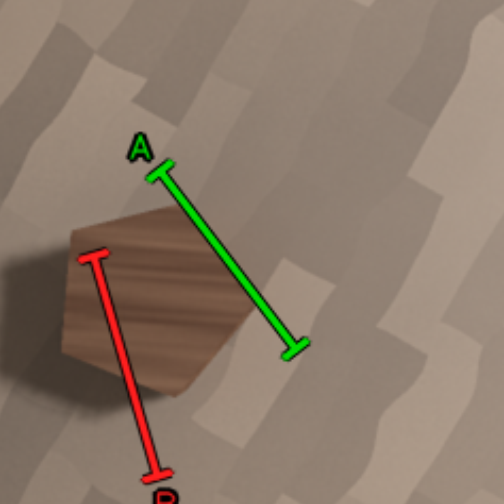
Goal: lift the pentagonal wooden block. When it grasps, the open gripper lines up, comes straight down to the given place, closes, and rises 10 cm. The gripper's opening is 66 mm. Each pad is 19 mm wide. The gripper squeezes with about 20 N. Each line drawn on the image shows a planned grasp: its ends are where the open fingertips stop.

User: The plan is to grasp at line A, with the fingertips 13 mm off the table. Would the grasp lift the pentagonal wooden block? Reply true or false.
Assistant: true
